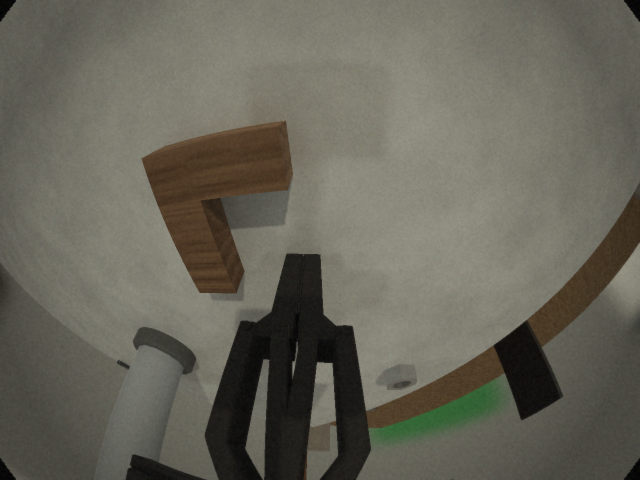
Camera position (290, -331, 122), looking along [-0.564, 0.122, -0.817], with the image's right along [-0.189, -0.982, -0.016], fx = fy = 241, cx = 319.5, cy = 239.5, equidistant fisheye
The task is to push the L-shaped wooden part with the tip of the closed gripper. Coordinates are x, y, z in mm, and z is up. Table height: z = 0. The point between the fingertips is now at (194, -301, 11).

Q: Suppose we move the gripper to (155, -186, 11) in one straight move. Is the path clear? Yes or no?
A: No

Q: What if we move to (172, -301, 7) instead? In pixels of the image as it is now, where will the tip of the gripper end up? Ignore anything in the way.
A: (311, 286)
